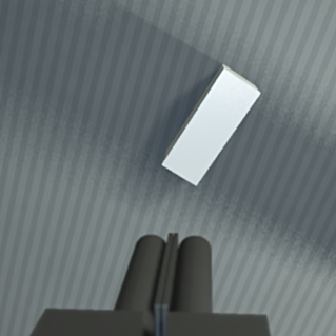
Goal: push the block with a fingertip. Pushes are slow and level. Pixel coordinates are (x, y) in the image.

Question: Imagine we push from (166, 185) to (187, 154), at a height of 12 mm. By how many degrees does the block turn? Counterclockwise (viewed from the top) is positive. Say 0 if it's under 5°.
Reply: 0
